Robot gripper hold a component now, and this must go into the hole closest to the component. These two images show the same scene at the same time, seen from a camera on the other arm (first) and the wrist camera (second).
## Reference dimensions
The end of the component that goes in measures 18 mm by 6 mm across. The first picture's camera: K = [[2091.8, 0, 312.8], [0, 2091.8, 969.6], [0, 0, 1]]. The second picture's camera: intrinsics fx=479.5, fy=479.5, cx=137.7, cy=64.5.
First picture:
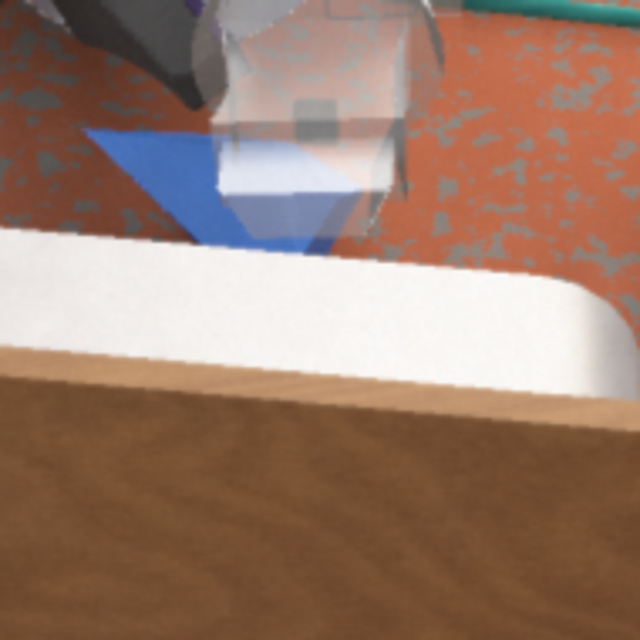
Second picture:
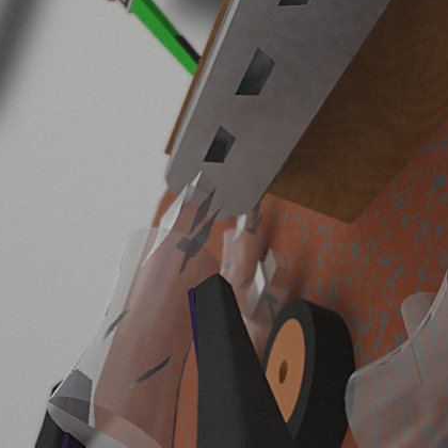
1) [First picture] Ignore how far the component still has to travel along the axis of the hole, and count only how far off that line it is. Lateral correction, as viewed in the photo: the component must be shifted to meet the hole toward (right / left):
Right
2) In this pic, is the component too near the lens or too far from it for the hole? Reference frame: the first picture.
Too near
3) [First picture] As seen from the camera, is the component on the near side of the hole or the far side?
near
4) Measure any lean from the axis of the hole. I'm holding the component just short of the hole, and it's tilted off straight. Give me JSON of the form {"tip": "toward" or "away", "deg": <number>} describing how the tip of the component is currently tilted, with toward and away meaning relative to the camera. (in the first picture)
{"tip": "away", "deg": 5.2}
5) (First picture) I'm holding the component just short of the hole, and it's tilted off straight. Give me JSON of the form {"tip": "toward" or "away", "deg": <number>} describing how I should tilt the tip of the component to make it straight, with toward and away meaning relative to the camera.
{"tip": "toward", "deg": 5.2}
